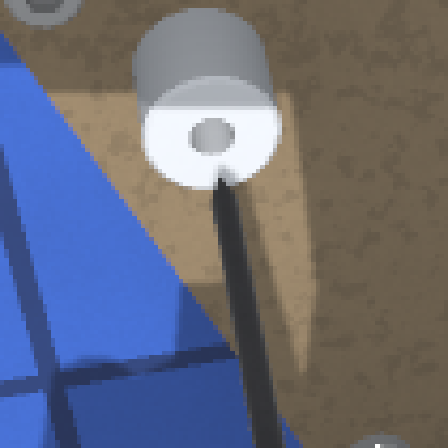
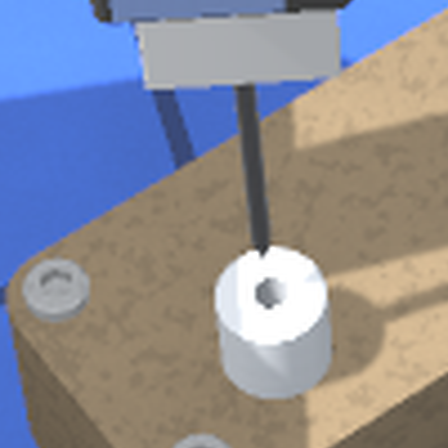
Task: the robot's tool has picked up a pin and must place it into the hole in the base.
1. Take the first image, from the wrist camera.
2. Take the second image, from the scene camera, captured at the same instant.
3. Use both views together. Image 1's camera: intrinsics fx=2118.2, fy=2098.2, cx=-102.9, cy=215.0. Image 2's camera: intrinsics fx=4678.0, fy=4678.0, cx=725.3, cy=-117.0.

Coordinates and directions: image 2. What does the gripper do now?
It's lined up and straight, so push it straight in.
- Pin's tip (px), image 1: [220, 177]
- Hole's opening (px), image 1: [211, 136]
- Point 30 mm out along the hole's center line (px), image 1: [255, 374]
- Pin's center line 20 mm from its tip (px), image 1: [249, 337]
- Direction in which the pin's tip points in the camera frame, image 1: [0.02, -0.59, 0.81]
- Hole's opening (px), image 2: [270, 292]
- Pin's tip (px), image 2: [263, 258]
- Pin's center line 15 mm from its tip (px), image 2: [254, 173]
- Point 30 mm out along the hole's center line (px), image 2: [252, 121]
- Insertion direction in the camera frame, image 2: [-0.02, 0.62, 0.79]
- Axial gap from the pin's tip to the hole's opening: 6.4 mm
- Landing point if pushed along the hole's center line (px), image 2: [267, 293]
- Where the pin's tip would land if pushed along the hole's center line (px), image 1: [211, 132]
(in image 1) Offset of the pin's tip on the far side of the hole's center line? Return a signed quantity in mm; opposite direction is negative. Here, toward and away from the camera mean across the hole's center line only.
-0.4
